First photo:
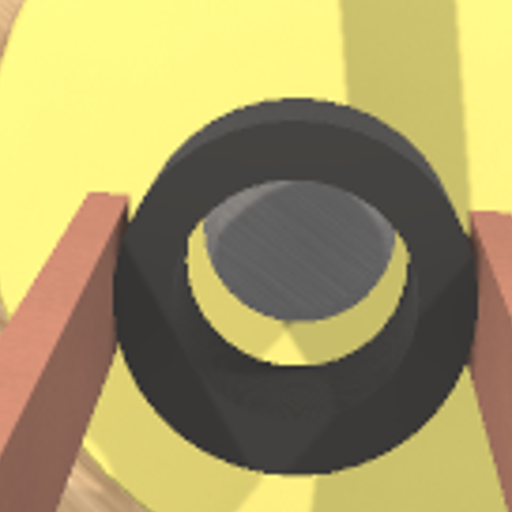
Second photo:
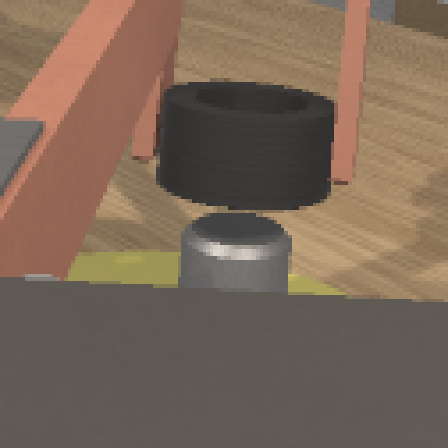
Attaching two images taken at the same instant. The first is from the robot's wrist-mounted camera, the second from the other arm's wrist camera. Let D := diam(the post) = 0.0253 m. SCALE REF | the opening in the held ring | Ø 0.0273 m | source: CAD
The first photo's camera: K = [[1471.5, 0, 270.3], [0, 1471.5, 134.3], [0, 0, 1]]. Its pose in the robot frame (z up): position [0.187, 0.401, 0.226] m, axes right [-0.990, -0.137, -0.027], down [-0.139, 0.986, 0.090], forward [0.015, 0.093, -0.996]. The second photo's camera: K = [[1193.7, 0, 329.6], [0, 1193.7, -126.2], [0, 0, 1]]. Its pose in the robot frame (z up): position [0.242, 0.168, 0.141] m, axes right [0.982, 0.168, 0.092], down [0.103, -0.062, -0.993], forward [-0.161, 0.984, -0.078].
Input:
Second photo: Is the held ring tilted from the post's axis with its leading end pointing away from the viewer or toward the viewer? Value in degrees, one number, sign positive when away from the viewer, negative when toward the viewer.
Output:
-3
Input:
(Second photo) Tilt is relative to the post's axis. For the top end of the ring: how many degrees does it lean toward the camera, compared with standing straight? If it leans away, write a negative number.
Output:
-3°
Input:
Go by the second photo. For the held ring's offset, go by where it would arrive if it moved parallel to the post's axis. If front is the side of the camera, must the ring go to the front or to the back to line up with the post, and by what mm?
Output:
To the front, 2.1 mm.
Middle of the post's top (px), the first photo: x=299, y=230
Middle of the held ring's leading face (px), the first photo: x=297, y=259
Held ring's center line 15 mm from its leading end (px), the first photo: x=295, y=290
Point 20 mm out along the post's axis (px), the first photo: x=298, y=256
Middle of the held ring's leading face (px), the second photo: x=243, y=184
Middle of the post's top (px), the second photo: x=237, y=228
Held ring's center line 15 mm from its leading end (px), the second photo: x=249, y=120
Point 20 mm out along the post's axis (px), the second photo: x=245, y=144
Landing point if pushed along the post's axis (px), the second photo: x=239, y=225
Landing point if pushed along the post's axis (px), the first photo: x=297, y=246
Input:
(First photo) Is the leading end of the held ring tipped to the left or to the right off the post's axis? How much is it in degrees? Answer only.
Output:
0°
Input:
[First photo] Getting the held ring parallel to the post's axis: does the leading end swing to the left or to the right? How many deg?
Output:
0°
